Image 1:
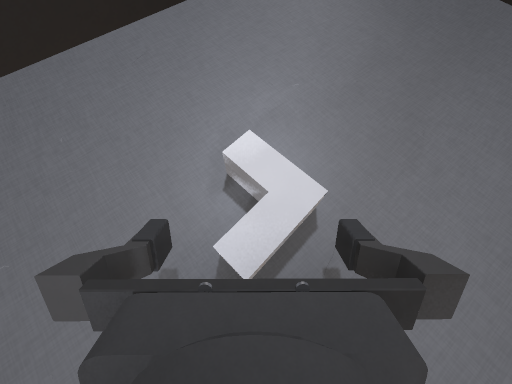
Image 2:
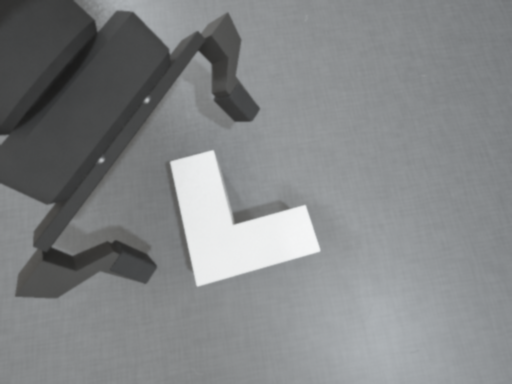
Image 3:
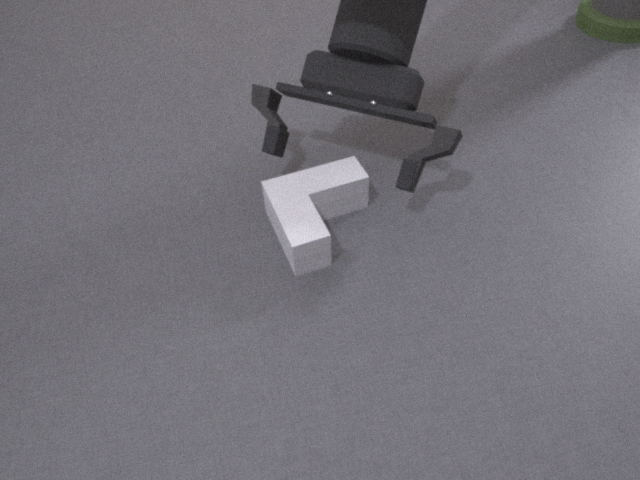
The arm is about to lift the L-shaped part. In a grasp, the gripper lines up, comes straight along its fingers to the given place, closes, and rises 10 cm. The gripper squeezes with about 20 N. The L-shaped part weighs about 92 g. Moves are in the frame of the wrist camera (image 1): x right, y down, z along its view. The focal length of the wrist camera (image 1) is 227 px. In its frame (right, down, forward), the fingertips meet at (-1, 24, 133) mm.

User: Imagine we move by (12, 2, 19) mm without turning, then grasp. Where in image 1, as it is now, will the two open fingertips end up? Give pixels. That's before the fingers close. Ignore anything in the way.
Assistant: (199, 232) and (344, 231)

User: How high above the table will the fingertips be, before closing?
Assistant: 15 mm

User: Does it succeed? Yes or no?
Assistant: Yes
